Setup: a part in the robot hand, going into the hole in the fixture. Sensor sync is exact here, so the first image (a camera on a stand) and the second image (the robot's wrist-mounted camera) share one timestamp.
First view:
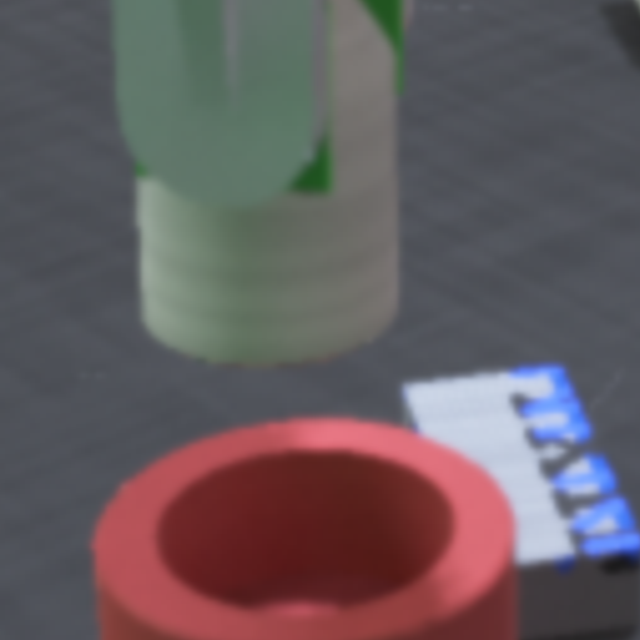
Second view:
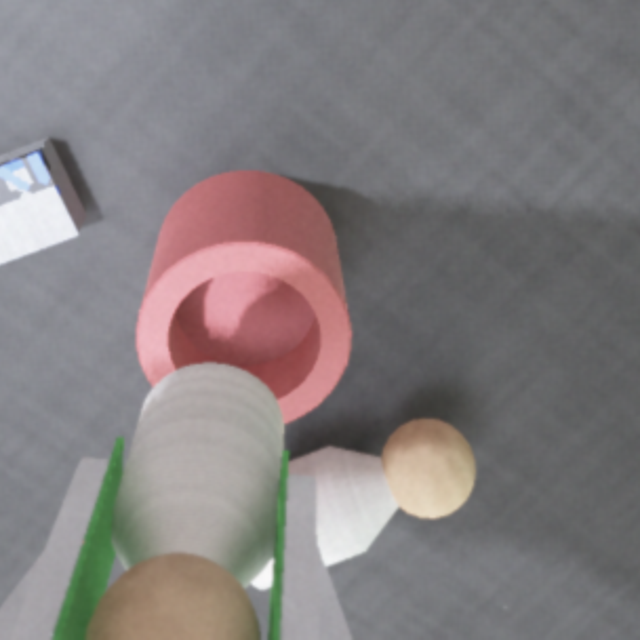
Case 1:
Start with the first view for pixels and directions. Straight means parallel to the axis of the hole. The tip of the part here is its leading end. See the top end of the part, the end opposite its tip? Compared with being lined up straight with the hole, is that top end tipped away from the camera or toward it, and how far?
Away from the camera, 3 degrees.

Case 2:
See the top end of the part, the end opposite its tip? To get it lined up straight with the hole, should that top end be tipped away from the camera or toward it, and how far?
Toward the camera, 3 degrees.

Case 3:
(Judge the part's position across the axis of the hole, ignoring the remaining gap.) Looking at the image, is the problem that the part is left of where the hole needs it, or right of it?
It's left of it.

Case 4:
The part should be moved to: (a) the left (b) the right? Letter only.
b

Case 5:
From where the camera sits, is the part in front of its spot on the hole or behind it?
behind
